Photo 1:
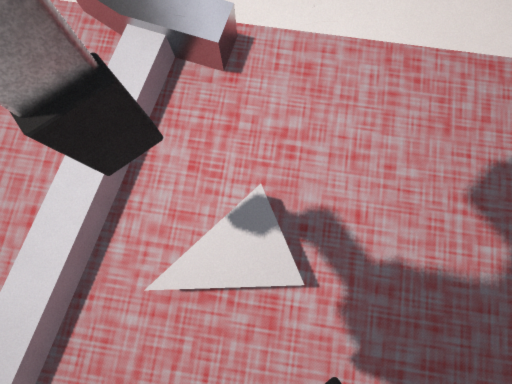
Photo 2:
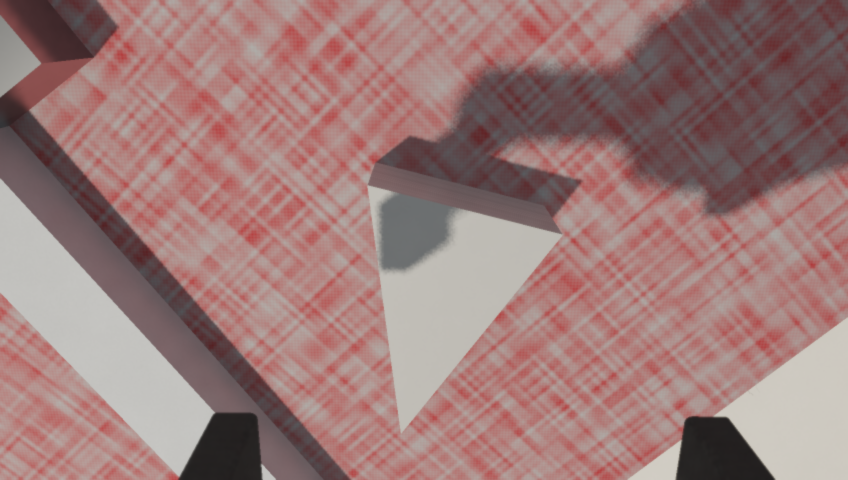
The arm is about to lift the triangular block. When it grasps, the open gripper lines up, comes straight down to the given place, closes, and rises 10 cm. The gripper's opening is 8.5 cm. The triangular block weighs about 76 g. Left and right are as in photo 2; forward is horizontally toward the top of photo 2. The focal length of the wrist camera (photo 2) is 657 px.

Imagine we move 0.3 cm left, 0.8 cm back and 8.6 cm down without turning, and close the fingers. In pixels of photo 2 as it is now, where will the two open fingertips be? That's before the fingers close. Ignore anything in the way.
[314, 314] and [570, 316]

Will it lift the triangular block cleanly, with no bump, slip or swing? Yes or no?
Yes
